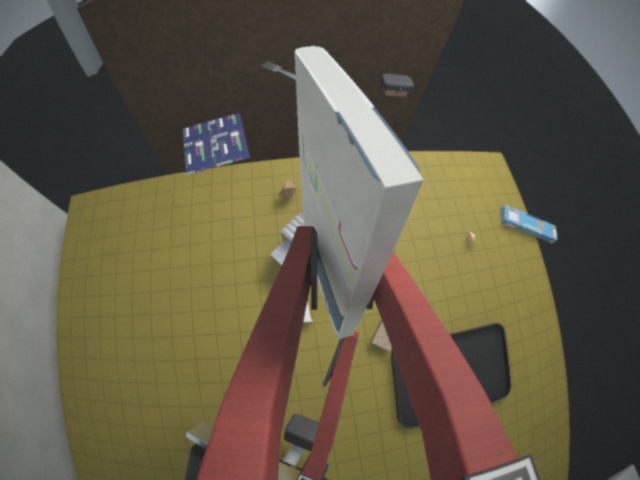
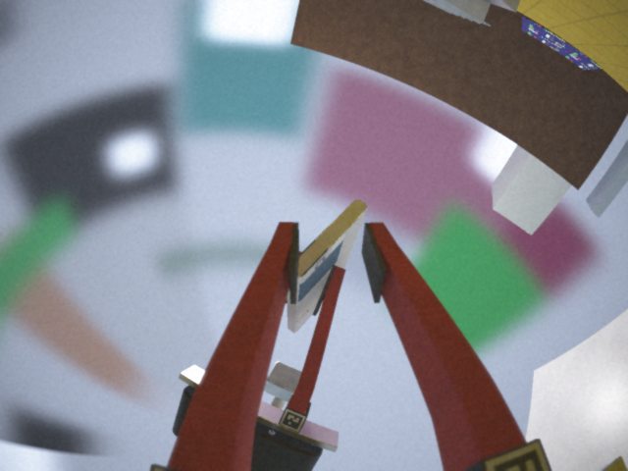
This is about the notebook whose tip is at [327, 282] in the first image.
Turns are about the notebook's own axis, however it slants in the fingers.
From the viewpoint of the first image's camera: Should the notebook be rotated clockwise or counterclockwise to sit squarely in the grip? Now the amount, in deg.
17 degrees clockwise
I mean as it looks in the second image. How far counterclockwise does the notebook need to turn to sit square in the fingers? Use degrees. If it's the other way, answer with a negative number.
17
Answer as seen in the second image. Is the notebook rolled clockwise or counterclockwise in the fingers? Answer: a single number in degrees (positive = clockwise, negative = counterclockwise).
17
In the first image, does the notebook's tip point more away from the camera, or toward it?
away
